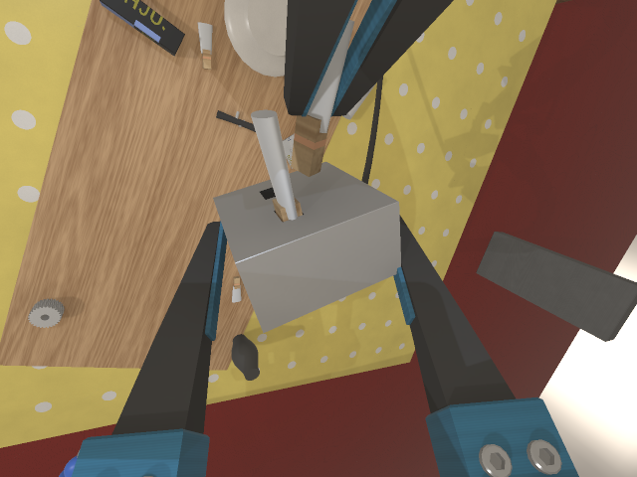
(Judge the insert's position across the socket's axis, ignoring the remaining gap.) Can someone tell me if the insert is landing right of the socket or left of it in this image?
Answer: It's landing right of it.
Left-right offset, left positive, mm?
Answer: -10.6 mm
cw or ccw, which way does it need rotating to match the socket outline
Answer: cw
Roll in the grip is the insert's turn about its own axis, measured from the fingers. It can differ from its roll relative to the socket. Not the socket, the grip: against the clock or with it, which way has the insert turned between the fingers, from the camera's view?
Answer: against
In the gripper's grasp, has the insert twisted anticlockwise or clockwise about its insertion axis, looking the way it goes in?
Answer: Anticlockwise
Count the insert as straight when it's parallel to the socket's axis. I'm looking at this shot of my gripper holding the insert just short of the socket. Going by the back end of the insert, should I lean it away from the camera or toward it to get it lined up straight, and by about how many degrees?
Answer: Away from the camera, 11.2°
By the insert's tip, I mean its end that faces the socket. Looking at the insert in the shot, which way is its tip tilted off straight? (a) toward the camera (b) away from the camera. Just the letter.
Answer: b
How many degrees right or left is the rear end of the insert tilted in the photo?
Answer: 17.6° right.
